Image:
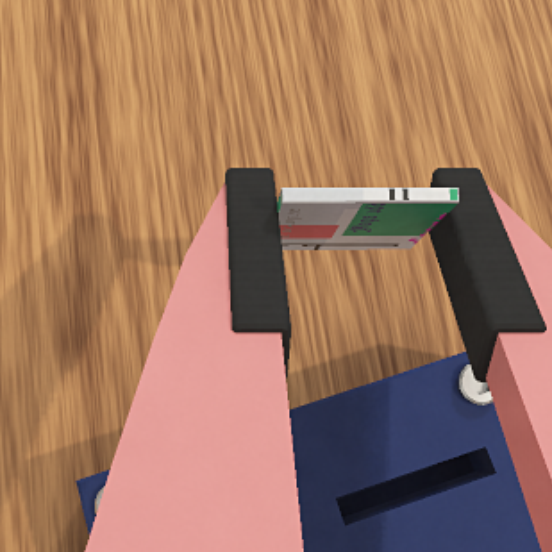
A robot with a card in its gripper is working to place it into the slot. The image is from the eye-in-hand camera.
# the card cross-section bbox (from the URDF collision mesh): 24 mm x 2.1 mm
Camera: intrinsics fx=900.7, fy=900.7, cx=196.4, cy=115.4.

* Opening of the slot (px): (416,485)
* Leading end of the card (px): (337,243)
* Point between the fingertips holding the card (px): (350,194)
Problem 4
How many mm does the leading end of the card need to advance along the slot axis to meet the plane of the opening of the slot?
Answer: Unclear when looking along the axis: roughly 1 to 18 mm. A side view would settle it.
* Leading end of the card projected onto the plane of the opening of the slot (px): (332,252)
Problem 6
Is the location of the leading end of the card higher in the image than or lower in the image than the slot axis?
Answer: Higher
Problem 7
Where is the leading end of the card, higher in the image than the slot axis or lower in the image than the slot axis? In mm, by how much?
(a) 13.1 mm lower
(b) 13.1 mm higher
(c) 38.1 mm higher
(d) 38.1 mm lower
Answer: c
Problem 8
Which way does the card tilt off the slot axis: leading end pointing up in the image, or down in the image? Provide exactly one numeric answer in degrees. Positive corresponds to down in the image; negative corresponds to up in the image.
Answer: 0
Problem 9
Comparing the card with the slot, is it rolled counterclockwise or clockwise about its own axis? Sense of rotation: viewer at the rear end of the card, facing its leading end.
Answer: Clockwise
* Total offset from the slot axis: 39.8 mm
